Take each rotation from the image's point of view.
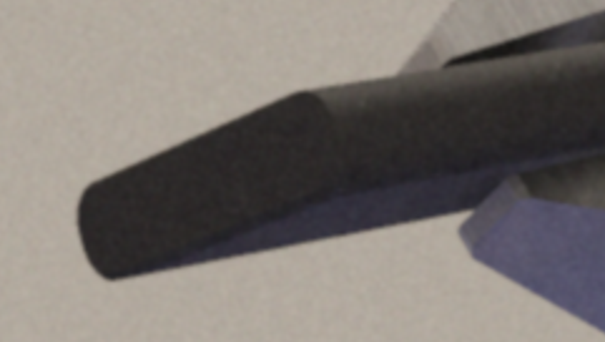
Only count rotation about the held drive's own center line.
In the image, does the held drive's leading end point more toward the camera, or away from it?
toward
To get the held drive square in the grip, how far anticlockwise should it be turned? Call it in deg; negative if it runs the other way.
+19
